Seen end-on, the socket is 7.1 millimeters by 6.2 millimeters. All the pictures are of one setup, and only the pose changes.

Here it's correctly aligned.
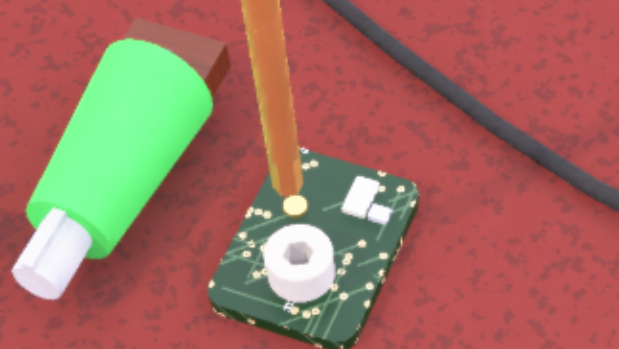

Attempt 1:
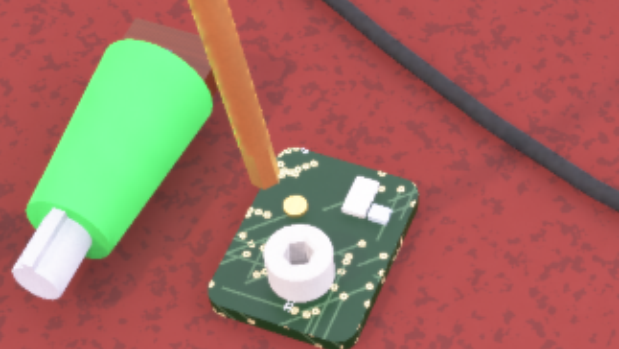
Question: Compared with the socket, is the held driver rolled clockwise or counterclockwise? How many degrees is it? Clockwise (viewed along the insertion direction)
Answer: counterclockwise, 18°
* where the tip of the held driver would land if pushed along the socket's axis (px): (278, 247)

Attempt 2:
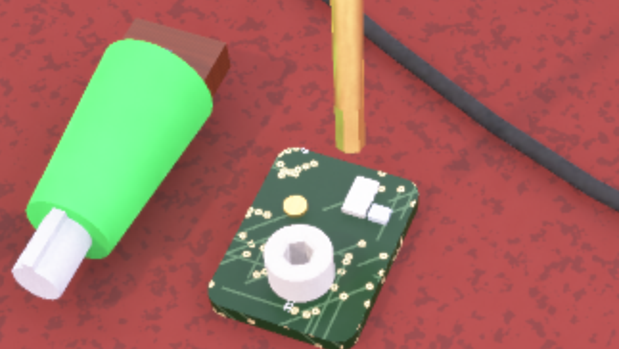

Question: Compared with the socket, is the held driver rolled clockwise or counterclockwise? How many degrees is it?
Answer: clockwise, 2°
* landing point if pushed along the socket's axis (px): (353, 187)

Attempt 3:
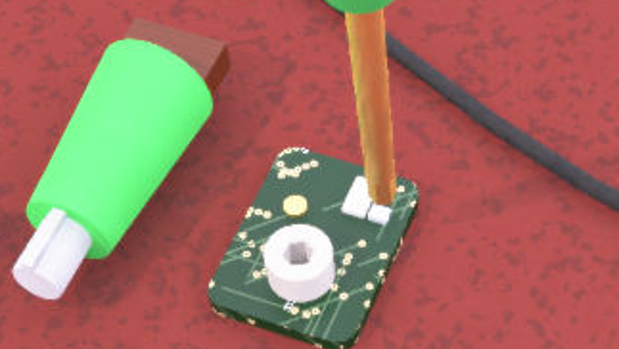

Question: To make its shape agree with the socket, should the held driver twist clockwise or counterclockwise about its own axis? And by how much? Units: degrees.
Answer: 0°
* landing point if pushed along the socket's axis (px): (383, 217)

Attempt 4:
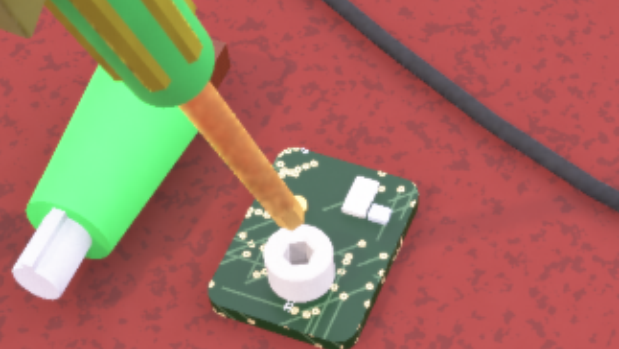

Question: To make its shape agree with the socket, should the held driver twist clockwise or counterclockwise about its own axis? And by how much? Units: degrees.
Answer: clockwise, 22°
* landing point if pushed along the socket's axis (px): (297, 257)

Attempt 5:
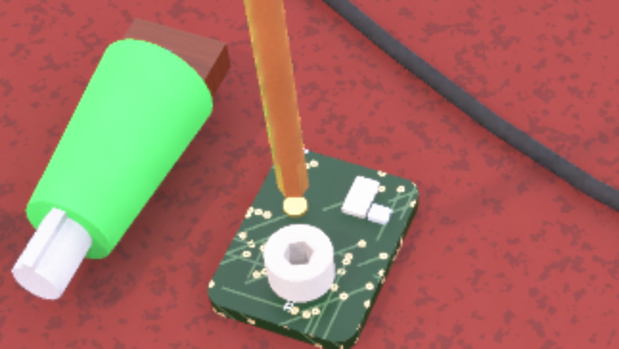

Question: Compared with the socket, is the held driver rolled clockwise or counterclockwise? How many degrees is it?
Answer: clockwise, 7°
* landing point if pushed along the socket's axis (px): (303, 255)

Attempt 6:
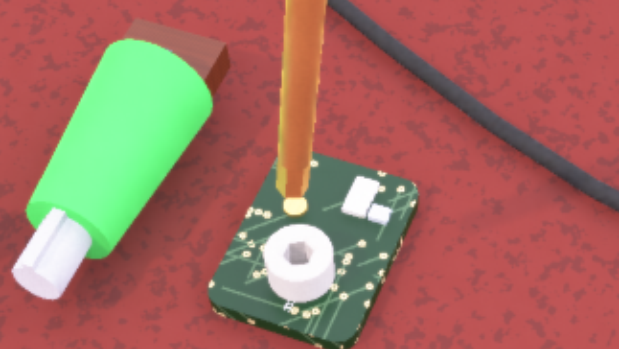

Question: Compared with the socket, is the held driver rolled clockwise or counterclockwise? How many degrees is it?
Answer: clockwise, 4°
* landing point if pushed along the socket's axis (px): (304, 272)

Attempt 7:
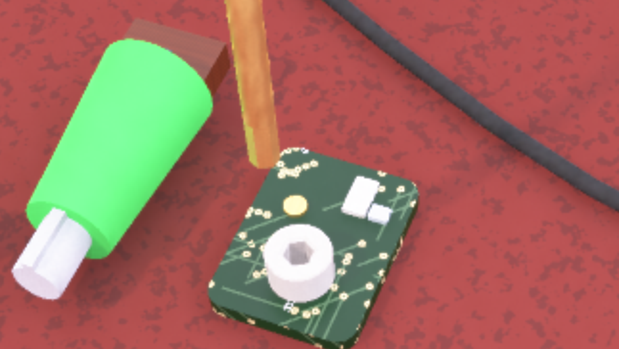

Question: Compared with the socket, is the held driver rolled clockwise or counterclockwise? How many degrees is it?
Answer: clockwise, 1°
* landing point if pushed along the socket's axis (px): (279, 243)
